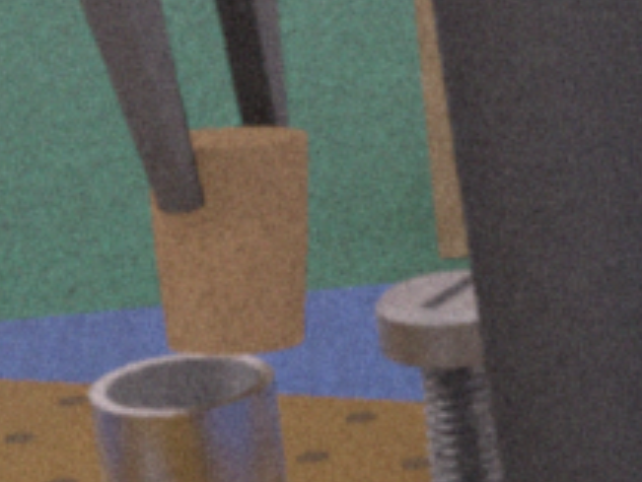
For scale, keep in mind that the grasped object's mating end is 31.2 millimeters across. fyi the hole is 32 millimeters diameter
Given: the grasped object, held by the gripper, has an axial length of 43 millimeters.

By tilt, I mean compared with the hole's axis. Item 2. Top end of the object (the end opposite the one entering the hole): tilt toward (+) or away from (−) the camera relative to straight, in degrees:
-7°
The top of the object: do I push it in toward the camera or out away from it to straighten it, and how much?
In toward the camera, 7 degrees
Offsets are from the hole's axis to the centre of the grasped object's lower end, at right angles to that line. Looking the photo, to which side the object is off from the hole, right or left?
Right
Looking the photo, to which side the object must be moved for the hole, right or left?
Left
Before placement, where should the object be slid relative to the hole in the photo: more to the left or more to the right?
It should be slid more to the left.
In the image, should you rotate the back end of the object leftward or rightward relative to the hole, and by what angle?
Leftward, 4°
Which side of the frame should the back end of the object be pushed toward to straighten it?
Left
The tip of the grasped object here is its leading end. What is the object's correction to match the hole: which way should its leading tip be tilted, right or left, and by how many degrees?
Right, 4 degrees
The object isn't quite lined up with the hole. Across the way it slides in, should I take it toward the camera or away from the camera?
toward
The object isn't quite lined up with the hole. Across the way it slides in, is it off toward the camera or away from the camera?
away
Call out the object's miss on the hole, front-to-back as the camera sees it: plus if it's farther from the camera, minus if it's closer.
+4 mm
